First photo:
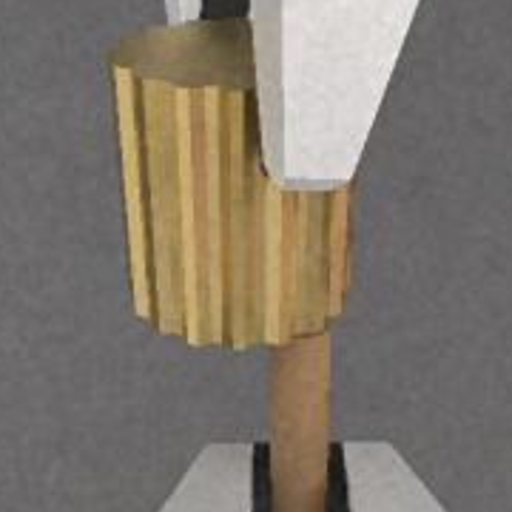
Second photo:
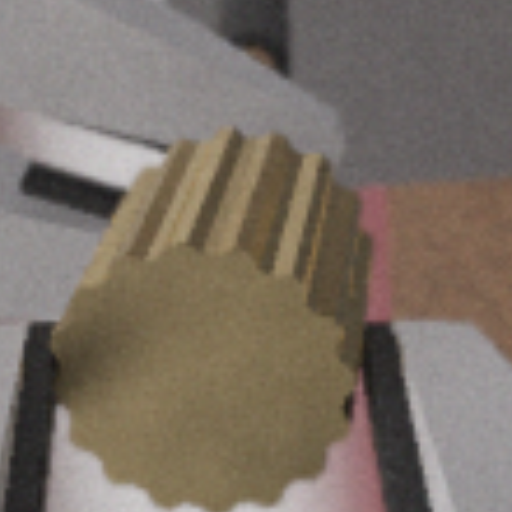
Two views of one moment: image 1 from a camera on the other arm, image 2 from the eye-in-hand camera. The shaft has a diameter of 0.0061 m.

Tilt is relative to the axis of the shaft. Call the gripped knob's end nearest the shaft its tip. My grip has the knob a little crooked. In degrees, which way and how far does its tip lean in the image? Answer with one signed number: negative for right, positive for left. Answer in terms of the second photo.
-7°
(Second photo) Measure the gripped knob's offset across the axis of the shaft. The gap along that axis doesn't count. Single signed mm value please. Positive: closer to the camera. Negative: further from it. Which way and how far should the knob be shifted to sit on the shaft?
-6
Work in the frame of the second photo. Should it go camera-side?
No.
